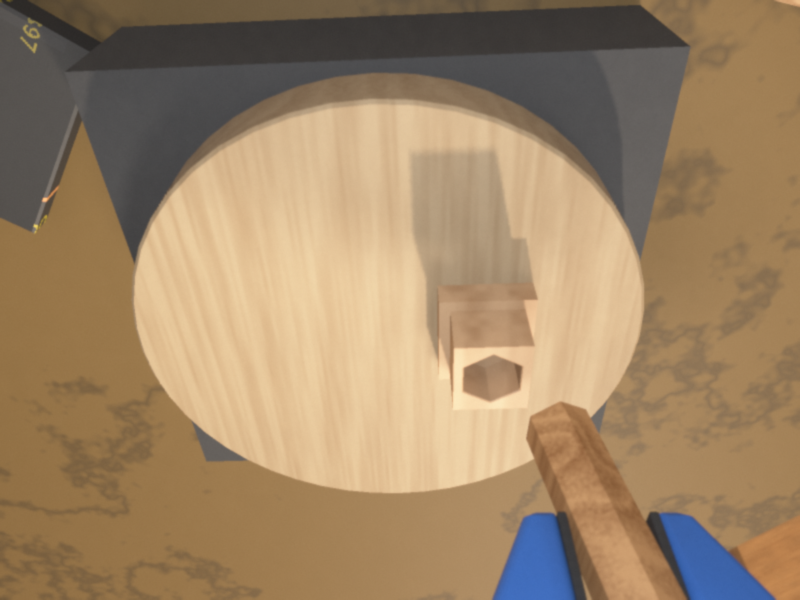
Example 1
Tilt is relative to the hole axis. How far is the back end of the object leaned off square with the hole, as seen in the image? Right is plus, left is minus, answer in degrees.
9°

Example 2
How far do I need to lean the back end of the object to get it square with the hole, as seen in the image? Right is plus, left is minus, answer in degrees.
-9°

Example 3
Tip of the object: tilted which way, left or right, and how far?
9° to the left

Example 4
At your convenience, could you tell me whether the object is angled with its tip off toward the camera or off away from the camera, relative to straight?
Toward

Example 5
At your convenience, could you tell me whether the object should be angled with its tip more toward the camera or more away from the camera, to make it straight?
Away

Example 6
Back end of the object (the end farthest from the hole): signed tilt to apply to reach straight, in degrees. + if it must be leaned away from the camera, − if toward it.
-2°

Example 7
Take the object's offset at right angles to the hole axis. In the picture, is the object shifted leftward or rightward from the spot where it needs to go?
It's shifted rightward.

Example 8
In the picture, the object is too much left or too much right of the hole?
Too much right

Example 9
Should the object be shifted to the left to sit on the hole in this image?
Yes

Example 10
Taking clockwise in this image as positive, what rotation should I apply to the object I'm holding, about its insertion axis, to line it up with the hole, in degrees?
-2°
